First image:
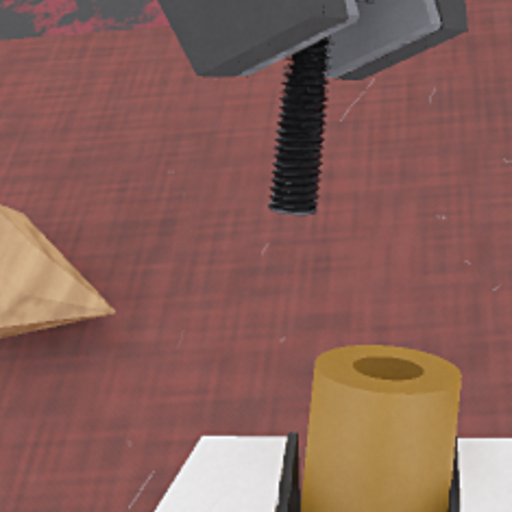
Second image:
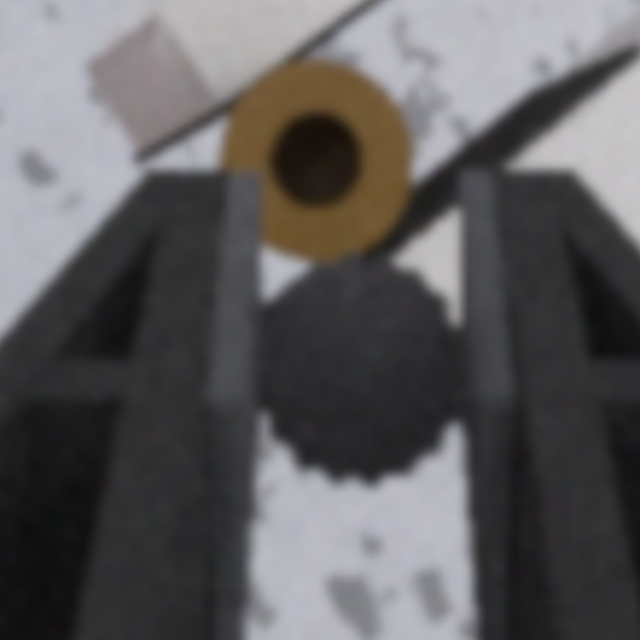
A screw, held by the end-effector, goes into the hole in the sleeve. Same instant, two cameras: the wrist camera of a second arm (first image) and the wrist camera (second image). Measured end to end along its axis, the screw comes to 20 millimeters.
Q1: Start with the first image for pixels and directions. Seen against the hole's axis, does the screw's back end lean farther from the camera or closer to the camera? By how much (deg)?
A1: 0°
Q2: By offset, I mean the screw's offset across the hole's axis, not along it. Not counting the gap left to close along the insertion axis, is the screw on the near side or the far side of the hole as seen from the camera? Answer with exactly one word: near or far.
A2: far
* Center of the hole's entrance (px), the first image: (388, 368)
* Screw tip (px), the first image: (292, 210)
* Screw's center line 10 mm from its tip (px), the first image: (305, 84)
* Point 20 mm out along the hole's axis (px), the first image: (413, 103)
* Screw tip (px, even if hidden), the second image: (360, 337)
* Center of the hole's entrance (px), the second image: (316, 159)
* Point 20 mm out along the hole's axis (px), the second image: (309, 161)
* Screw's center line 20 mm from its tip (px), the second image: (360, 369)
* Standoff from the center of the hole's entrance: 10.5 mm
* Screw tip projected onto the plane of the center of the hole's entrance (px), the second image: (360, 323)
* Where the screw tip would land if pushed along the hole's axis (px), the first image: (279, 345)
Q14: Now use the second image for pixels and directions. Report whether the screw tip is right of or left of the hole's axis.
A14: Right
